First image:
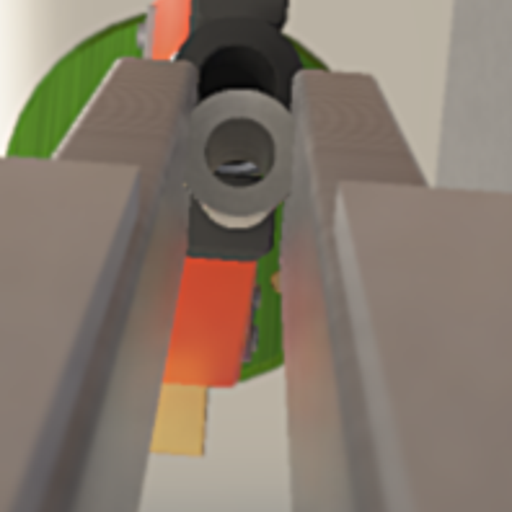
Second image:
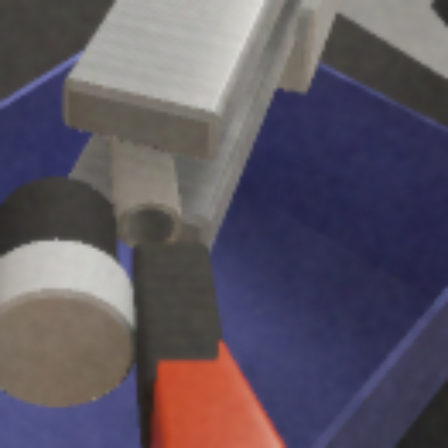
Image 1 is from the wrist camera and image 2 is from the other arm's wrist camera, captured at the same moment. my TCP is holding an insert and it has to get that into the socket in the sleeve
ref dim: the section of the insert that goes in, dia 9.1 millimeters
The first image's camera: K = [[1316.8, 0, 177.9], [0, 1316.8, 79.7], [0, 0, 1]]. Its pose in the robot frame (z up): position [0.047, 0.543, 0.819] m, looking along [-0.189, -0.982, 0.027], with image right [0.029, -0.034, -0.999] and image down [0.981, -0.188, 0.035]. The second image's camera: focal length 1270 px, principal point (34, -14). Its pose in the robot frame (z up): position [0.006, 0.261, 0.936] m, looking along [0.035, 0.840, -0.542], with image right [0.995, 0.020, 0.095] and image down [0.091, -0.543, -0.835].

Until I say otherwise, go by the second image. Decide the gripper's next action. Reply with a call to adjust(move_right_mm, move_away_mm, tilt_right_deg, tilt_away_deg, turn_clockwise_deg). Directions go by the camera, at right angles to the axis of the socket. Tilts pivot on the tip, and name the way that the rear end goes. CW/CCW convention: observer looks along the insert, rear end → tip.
adjust(-12.6, -1.5, 1, 4, 0)
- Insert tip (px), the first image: (237, 189)
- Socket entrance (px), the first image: (237, 82)
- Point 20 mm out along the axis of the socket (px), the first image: (253, 46)
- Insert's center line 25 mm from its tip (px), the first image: (239, 156)
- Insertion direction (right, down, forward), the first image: [-0.04, 0.19, 0.98]
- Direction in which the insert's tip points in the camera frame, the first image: [0.03, 0.21, 0.98]
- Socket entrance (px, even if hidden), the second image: (56, 224)
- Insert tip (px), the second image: (149, 227)
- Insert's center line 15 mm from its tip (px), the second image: (141, 155)
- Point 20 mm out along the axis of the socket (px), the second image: (56, 138)
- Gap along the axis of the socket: 0.4 mm
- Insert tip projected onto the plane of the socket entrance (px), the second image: (149, 229)
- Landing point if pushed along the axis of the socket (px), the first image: (237, 189)

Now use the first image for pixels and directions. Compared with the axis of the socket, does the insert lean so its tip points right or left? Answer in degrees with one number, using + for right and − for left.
+4.2

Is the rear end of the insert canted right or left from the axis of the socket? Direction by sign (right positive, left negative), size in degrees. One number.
-4.2
